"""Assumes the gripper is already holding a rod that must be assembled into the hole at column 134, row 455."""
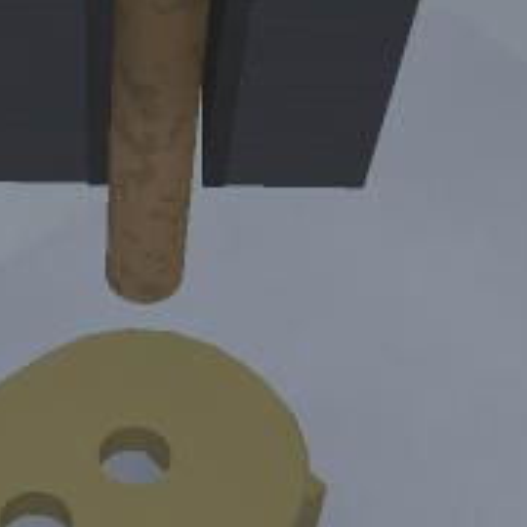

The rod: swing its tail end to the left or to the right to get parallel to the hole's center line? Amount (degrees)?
right, 0.4°
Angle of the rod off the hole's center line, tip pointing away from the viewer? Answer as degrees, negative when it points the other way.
5.2
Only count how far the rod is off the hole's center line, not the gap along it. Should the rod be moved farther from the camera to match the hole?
No
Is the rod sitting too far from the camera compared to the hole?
Yes
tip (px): (144, 272)
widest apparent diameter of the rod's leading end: 77 px
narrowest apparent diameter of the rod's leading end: 61 px
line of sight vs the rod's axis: 37.3°
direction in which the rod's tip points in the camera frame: [0.02, 0.50, 0.86]
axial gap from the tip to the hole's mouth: 20.1 mm
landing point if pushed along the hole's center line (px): (134, 412)
